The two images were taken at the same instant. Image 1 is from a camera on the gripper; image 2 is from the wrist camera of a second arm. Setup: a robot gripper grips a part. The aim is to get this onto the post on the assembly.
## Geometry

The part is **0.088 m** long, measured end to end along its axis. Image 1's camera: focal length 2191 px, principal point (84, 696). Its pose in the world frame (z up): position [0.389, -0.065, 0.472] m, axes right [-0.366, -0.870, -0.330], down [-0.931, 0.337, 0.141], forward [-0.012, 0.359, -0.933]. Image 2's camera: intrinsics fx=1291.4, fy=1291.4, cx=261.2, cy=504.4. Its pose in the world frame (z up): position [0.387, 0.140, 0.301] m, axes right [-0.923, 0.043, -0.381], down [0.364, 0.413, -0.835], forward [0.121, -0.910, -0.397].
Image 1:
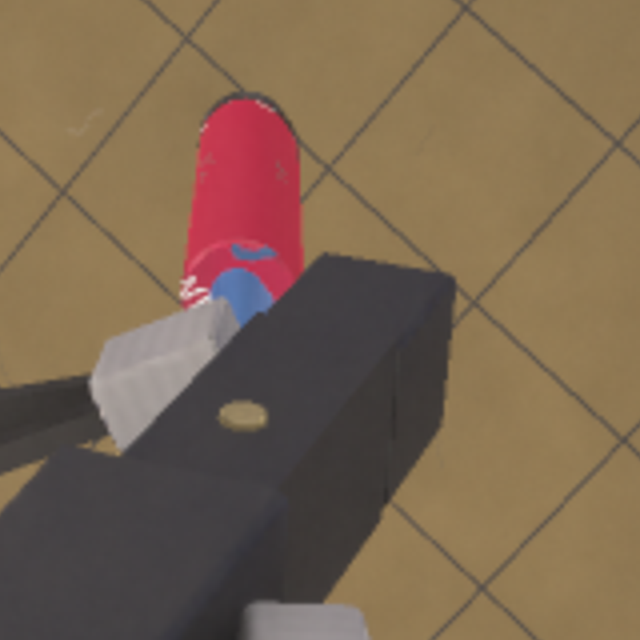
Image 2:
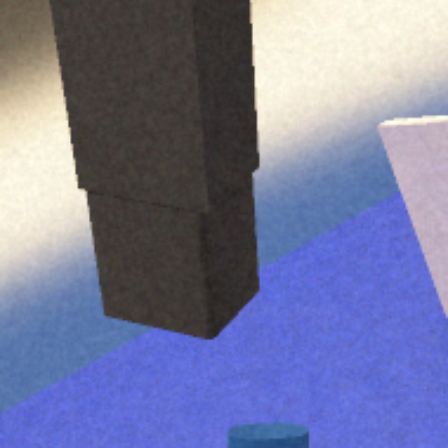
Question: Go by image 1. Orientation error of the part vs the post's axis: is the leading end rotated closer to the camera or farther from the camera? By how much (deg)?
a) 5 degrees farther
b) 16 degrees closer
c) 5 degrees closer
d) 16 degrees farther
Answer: c
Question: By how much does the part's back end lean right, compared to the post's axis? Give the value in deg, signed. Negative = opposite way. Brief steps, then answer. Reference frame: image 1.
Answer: Leading end at (380, 342)
50 mm back along its center line: (184, 584)
If it were straight, that would be at (410, 543)
The difference has a component of 227.5 px left
At about 12.93 px/mm, that's 227.5 / 12.93 = 17.6 mm
Its back end leans asin(17.6 / 50) = 21° that way, so its leading end points right
=> -21
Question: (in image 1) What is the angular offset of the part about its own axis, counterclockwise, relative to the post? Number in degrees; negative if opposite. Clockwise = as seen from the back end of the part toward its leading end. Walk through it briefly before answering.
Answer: Across its leading end, its midline runs from (313, 329) to (450, 354)
Matched to the post, that would run from (325, 374) to (438, 309)
So it's rolled about 40° clockwise
=> -40
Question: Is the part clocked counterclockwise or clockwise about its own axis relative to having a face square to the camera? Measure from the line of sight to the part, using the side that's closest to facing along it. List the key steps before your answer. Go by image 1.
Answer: Across its leading end, its midline runs from (313, 329) to (450, 354)
Square to the camera, that would run from (325, 297) to (436, 387)
So it's rolled about 31° counterclockwise
=> counterclockwise
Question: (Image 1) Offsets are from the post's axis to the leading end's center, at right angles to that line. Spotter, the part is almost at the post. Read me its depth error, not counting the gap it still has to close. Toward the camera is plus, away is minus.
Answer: +17.4 mm
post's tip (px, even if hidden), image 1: (236, 475)
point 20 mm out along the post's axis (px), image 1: (233, 549)
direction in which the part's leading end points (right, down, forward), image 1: [0.41, -0.51, 0.76]
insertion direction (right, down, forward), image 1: [0.08, -0.45, 0.89]
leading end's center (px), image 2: (182, 303)
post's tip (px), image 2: (268, 430)
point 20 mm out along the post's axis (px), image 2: (267, 261)
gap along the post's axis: 11.8 mm
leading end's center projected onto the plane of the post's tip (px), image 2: (184, 391)
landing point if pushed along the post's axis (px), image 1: (375, 306)
